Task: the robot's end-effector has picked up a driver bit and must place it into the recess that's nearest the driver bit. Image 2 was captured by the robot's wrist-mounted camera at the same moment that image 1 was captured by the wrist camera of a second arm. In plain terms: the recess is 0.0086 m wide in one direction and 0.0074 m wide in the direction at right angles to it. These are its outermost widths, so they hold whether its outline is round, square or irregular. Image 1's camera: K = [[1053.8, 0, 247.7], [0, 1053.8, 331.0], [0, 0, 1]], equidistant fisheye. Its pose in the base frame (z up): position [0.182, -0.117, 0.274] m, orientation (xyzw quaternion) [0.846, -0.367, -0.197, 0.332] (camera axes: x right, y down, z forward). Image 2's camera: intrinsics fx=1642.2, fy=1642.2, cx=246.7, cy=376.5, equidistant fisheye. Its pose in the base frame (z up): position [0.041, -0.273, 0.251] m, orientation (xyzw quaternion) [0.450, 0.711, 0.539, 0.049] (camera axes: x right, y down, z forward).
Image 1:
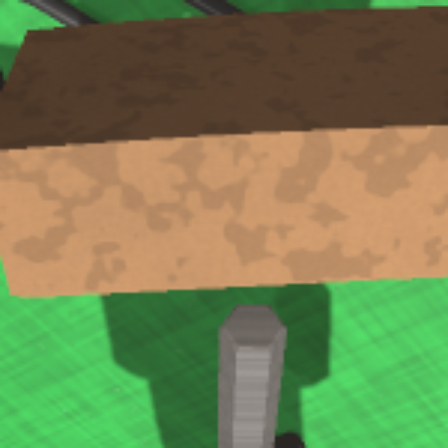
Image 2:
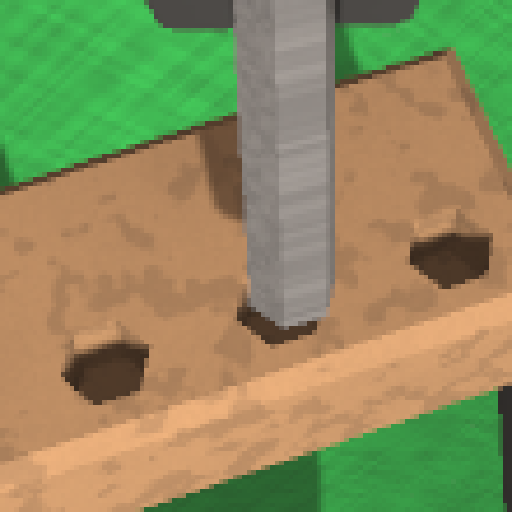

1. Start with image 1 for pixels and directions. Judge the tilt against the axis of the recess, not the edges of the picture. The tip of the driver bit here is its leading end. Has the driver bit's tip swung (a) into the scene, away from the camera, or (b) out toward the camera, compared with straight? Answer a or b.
b

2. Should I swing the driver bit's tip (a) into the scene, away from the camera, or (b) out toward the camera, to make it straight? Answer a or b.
a

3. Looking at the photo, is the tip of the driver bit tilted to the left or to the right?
To the right.

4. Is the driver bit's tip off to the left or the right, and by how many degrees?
The right, 4°
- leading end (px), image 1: [253, 326]
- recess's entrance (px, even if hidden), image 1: [250, 253]
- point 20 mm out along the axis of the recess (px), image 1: [259, 382]
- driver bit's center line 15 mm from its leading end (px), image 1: [249, 392]
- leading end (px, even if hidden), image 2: [292, 297]
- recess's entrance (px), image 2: [280, 304]
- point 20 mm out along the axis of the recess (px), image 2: [276, 204]
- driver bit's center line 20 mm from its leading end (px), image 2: [288, 129]
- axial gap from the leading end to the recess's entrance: 8.1 mm
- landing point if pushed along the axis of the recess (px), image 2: [293, 333]
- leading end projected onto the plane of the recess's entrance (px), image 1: [249, 269]

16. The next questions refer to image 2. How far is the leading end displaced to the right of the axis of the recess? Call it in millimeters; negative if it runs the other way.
1.1

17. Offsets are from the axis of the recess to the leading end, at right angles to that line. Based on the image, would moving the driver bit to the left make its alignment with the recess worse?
No

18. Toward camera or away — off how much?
3.0 mm toward the camera.

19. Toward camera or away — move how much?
3.0 mm away from the camera.
